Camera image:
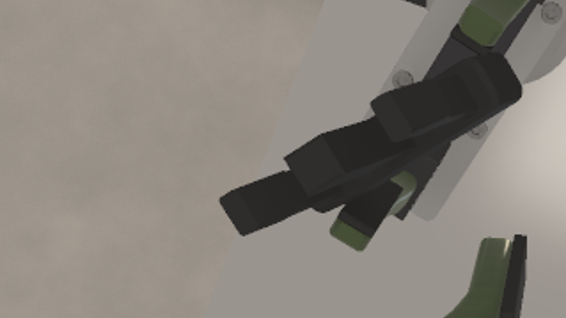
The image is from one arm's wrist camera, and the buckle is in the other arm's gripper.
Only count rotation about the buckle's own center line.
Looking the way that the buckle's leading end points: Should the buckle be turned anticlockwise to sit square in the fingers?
No

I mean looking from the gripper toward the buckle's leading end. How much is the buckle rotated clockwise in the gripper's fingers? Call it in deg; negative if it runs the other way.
-24

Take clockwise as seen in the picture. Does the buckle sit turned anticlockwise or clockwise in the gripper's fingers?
Clockwise
